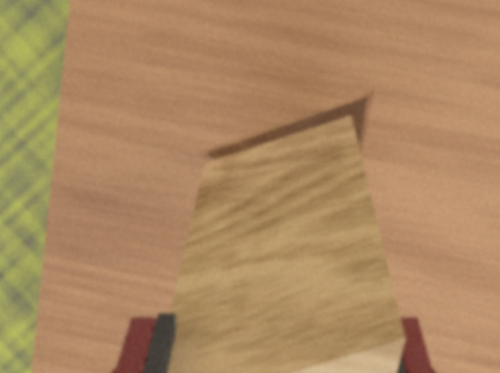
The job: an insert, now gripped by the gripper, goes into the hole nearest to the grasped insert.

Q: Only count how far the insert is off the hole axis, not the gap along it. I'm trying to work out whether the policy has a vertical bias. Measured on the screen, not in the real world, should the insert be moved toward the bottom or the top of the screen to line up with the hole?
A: Bottom
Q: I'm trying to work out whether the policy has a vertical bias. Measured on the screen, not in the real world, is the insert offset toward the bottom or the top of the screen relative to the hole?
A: Top
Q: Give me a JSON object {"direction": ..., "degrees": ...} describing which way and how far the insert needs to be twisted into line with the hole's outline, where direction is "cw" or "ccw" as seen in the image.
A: {"direction": "ccw", "degrees": 2}
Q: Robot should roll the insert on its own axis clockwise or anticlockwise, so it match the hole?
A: anticlockwise
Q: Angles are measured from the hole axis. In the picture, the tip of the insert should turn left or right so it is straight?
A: right
